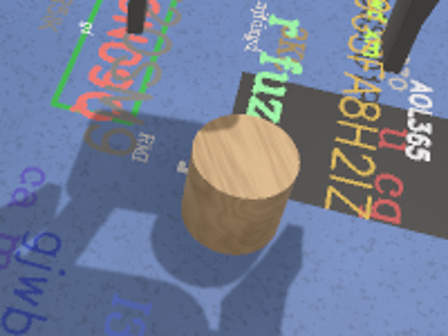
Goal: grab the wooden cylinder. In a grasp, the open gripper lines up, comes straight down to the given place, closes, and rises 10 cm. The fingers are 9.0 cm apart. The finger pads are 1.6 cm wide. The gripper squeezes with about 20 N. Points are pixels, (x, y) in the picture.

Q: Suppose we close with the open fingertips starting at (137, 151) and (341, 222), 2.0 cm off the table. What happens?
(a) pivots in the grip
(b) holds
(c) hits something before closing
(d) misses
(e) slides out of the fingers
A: b
